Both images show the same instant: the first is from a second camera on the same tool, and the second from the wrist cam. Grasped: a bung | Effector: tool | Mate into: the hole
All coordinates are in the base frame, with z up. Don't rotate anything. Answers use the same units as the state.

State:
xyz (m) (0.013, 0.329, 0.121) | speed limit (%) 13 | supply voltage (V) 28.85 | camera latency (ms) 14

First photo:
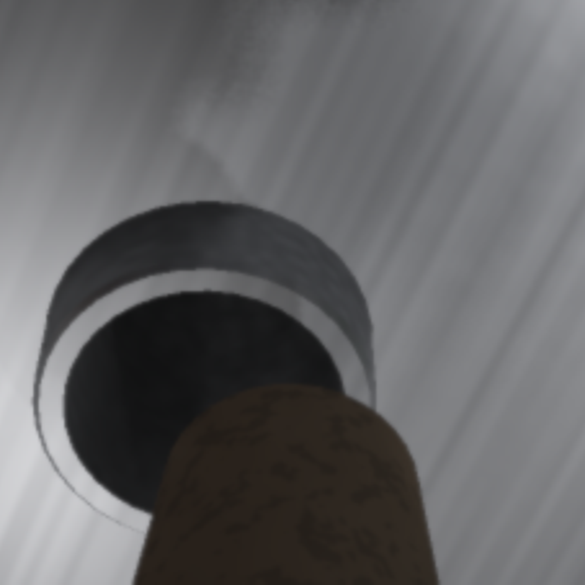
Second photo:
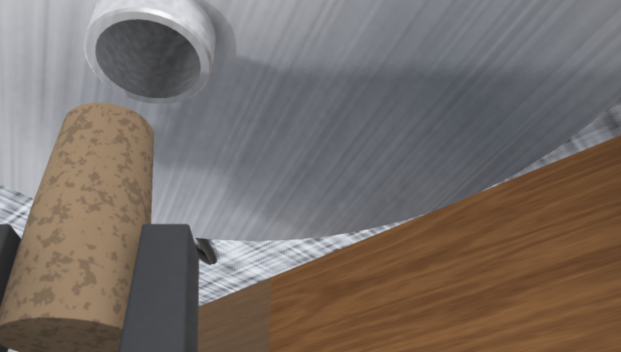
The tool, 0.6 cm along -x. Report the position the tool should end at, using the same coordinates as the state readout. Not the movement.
(0.007, 0.329, 0.121)
